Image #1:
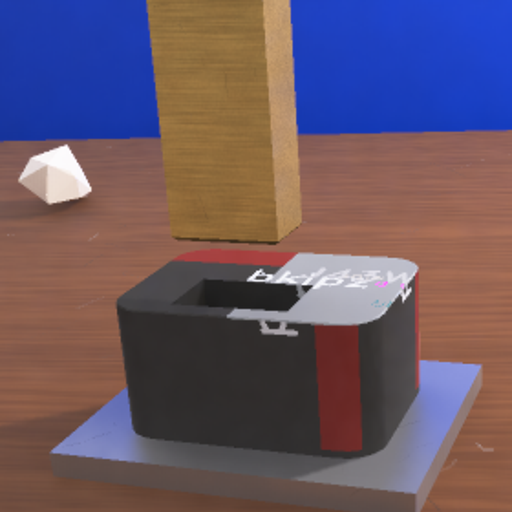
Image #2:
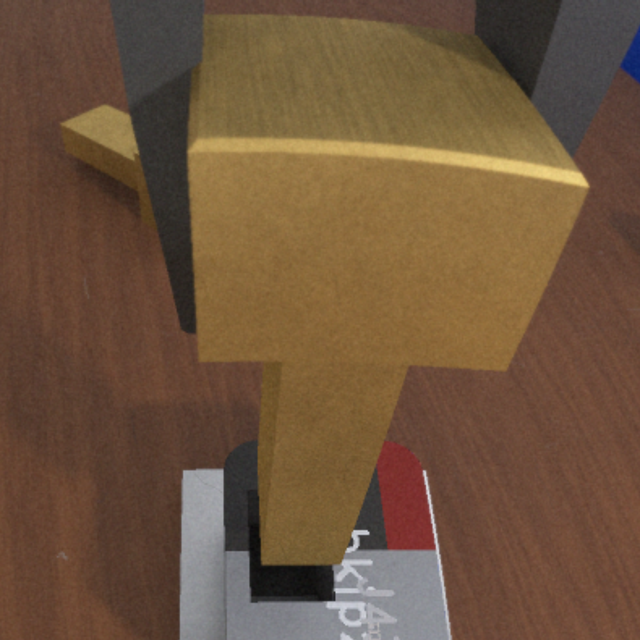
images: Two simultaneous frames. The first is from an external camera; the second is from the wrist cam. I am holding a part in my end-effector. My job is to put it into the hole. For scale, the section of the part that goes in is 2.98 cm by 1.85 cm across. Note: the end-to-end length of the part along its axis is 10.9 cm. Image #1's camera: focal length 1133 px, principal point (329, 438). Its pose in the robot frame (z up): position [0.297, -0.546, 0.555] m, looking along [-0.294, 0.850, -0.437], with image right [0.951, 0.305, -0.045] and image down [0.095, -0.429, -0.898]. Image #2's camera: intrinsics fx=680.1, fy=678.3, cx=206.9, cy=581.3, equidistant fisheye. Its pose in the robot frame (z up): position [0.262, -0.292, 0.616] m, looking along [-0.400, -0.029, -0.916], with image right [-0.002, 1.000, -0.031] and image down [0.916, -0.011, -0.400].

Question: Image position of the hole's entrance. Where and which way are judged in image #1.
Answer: (243, 294)

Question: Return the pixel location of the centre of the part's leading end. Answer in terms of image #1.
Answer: (237, 234)

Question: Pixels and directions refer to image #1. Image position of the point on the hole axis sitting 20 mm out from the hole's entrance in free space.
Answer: (237, 222)

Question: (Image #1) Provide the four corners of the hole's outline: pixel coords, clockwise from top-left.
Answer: (170, 304), (203, 279), (313, 285), (287, 311)

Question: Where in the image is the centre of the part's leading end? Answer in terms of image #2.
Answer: (297, 511)

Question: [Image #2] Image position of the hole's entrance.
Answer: (290, 543)

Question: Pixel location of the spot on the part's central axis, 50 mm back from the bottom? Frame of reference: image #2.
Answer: (321, 374)

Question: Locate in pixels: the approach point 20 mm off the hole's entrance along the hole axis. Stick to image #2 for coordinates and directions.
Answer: (296, 505)

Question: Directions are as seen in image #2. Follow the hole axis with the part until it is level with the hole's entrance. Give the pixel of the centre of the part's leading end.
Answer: (291, 542)

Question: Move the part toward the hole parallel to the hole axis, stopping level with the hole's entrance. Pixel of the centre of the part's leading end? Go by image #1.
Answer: (242, 294)

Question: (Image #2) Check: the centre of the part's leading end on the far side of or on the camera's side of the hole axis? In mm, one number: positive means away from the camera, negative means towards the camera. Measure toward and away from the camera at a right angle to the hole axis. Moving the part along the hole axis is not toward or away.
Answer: 0
